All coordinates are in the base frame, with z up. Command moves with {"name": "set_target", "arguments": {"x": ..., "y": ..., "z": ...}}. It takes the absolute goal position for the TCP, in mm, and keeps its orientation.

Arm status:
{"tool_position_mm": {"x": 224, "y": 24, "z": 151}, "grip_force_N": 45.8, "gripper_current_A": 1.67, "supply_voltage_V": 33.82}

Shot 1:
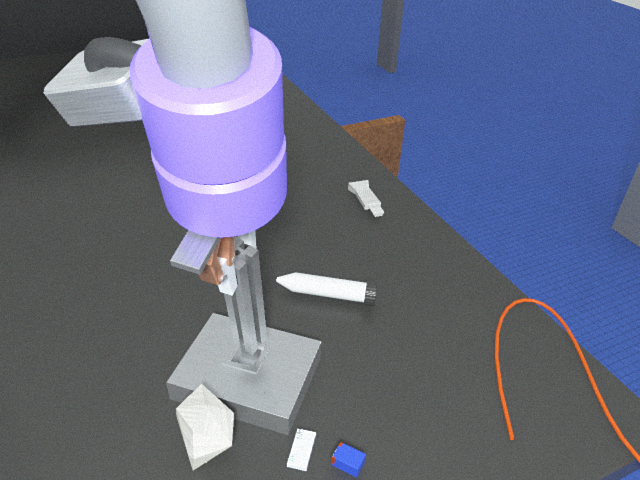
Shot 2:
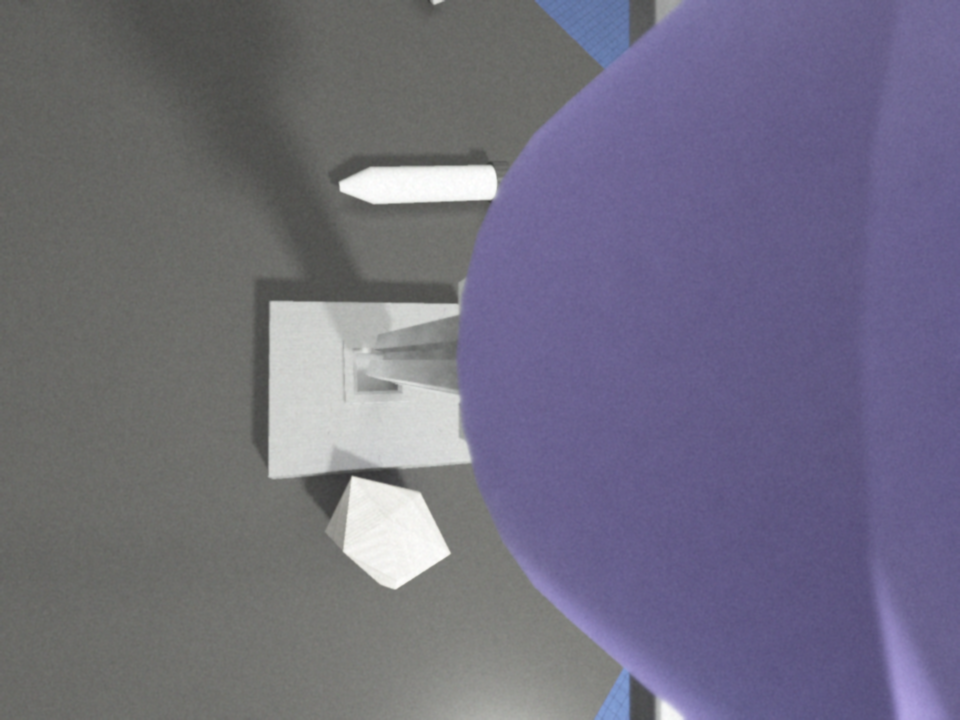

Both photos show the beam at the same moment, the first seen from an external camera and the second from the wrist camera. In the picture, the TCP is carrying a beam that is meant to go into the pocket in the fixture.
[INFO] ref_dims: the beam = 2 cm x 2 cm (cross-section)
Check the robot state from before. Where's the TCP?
{"x": 224, "y": 24, "z": 151}
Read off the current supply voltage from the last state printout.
33.82 V
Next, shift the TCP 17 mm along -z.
{"name": "set_target", "arguments": {"x": 224, "y": 24, "z": 134}}
